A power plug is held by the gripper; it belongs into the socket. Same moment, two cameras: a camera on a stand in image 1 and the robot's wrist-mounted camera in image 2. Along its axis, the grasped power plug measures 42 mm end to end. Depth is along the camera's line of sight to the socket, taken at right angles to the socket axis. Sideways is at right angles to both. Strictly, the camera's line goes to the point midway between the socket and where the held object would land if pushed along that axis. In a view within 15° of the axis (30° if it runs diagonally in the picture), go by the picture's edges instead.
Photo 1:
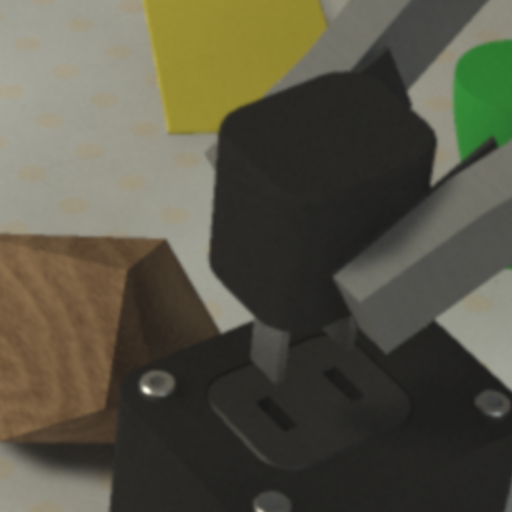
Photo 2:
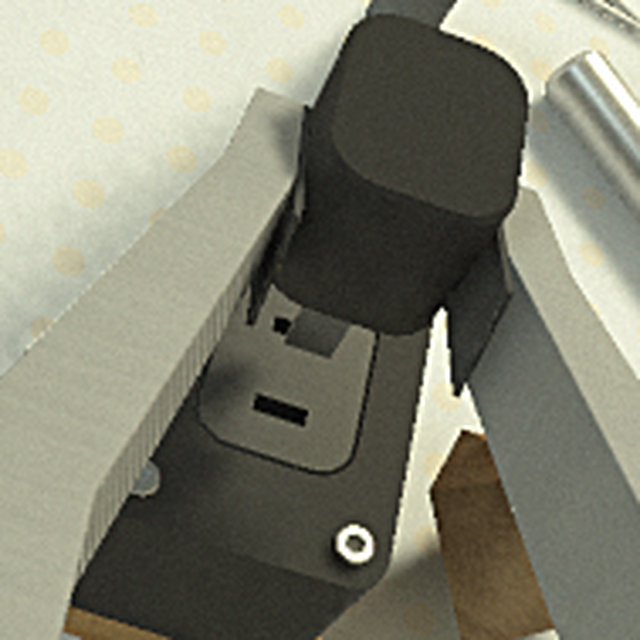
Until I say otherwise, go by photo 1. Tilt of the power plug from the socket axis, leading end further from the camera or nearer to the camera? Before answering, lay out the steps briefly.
If it were straight, the power plug would be seen about 48° from end-on
It's seen about 46° from end-on
Its rear end leans 48 - 46 = 2° nearer to the camera, so its leading end points further from the camera
Final answer: further

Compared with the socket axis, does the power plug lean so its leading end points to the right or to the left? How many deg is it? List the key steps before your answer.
Leading end at (302, 355)
30 mm back along its center line: (320, 200)
If it were straight, that would be at (326, 196)
The difference has a component of 5.4 px to the left
At about 7.25 px/mm, that's 5.4 / 7.25 = 0.7 mm
Its rear end leans asin(0.7 / 30) = 1° that way, so its leading end points to the right
Final answer: right, 1°

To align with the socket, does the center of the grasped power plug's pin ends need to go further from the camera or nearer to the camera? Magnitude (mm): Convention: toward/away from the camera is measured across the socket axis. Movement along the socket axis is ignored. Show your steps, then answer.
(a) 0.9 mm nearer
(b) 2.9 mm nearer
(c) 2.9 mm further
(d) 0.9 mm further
Photo 1: leading end at (302, 355), socket at (310, 399)
Photo 2: leading end at (316, 308), socket at (290, 370)
Let g be the gap along the axis, d the offset away from photo 1's camera, and s the offset to the right in photo 1
s ≈ -2.2 mm
In photo 1 it looks 6.1 mm out along the axis: 0.73 g + 0.69 d = 6.1
In photo 2 it looks -1.6 mm across the axis (right is positive): 0.9 d - 0.44 s = -1.6
Solving: g = 11.1 mm, d = -2.9 mm
Final answer: c
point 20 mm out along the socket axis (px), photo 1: (326, 299)
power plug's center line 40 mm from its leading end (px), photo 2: (425, 123)
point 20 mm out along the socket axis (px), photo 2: (336, 300)
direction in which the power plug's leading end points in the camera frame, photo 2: [-0.32, 0.62, 0.72]
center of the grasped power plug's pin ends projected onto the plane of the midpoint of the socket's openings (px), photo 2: (291, 346)
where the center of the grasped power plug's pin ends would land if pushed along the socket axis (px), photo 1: (293, 409)

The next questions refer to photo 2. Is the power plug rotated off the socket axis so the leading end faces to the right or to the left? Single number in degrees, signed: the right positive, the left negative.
1
